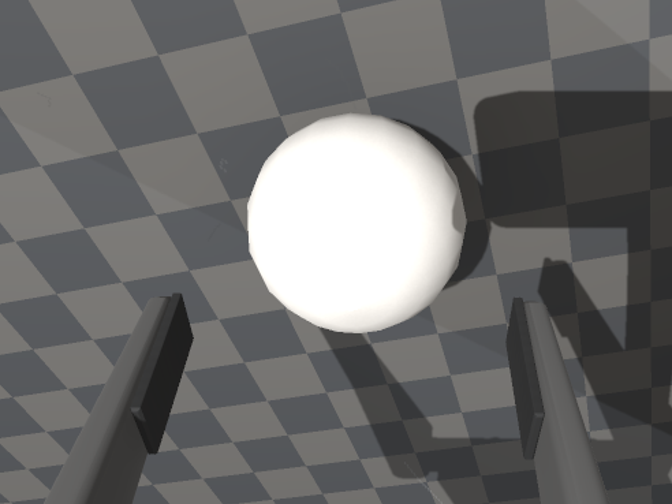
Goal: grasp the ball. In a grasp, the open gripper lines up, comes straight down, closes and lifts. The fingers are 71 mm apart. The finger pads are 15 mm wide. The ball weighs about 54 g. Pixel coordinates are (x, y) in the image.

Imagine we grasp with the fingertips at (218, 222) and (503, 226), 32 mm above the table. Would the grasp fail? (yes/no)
no
